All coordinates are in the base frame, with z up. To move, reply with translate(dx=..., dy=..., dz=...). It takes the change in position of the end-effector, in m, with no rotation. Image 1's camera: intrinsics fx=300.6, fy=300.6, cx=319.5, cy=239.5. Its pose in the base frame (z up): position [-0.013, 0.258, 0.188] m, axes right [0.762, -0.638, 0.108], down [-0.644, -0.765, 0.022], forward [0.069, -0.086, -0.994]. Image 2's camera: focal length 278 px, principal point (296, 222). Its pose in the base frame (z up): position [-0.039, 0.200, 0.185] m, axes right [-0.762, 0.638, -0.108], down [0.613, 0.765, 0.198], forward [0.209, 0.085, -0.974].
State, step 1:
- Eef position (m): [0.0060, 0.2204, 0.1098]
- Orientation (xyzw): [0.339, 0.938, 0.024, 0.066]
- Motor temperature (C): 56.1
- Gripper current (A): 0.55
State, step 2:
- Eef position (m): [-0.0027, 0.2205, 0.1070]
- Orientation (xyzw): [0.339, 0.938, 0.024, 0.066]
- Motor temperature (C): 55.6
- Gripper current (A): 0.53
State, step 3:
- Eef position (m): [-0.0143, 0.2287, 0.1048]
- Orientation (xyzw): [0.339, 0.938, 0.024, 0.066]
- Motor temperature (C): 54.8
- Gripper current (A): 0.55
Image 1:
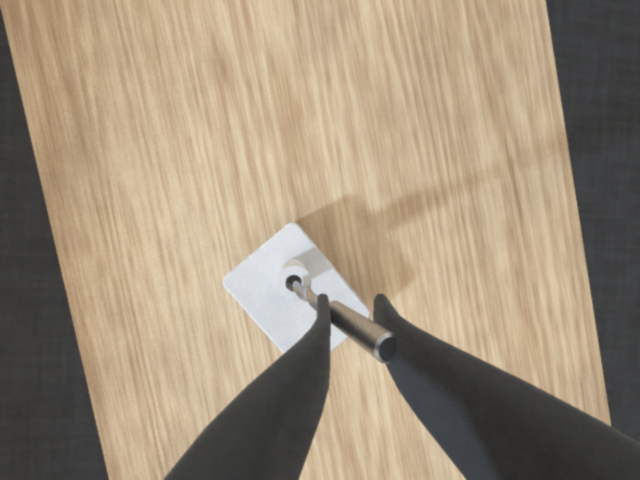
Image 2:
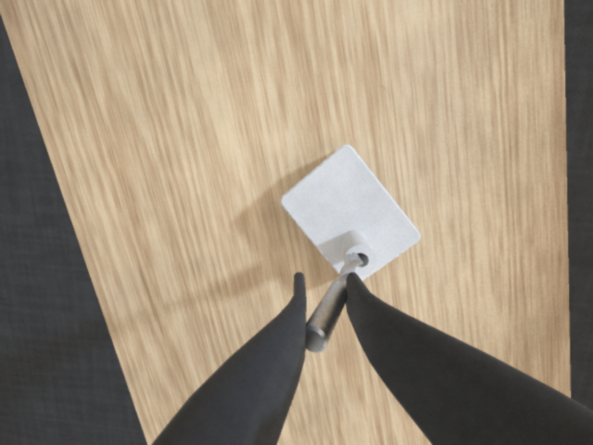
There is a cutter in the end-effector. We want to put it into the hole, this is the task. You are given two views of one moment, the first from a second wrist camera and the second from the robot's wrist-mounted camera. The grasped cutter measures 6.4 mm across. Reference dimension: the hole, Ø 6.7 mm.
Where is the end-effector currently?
[-0.0143, 0.2287, 0.1048]
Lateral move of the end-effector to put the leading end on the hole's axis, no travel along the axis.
translate(dx=-0.0004, dy=0.0023, dz=0.0000)
